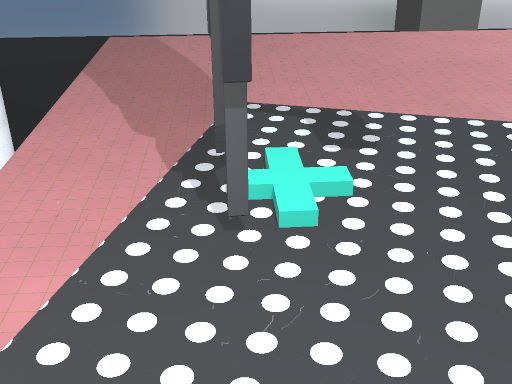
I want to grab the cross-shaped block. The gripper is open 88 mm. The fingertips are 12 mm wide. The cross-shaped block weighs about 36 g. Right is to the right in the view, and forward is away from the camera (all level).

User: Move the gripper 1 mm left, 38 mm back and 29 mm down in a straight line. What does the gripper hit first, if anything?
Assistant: The table
